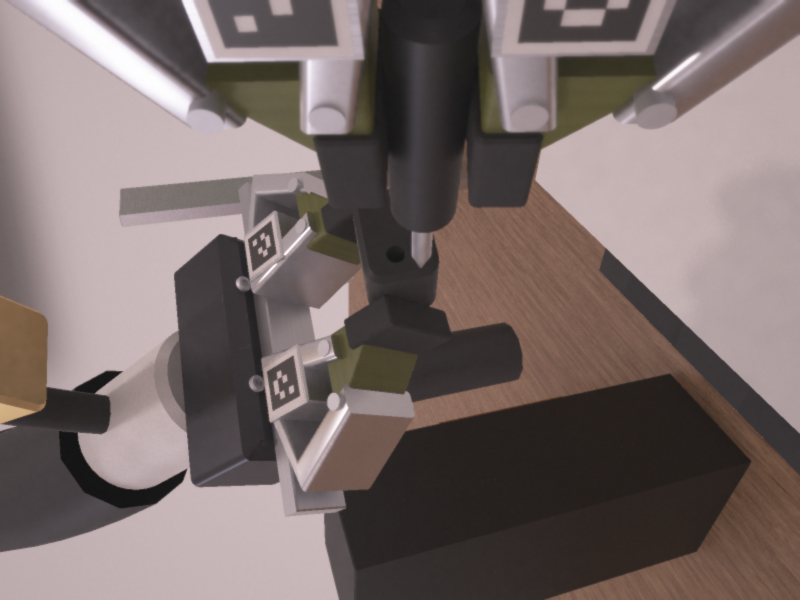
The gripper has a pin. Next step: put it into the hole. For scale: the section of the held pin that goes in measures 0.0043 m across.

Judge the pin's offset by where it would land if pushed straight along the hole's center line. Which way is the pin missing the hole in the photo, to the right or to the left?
It's missing it to the right.
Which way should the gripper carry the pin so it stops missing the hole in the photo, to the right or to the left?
It should carry it to the left.
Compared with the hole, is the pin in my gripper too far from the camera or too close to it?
It's too close to the camera.
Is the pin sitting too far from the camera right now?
No
